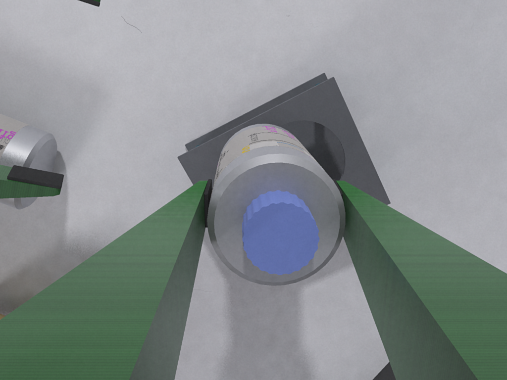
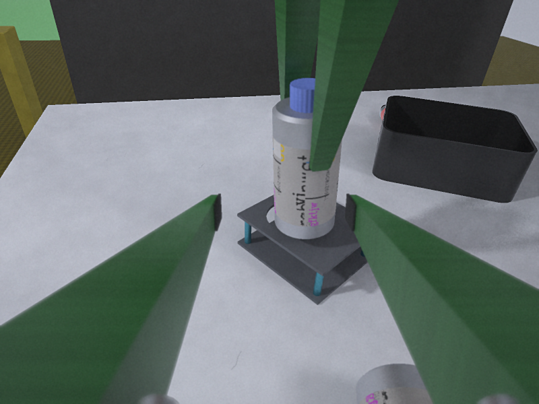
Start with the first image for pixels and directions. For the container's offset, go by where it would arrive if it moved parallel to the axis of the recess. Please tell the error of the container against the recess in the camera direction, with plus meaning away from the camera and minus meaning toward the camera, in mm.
-5 mm
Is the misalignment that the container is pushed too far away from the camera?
No
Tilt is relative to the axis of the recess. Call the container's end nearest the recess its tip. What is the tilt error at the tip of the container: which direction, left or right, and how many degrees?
Left, 2°
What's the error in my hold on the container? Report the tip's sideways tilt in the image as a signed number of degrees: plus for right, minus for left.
-2°
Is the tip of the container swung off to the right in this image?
No.
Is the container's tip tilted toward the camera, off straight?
No.
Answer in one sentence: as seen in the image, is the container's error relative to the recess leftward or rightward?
Its error is leftward.
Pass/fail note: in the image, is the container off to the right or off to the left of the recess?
Off to the left
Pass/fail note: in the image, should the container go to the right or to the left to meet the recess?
To the right
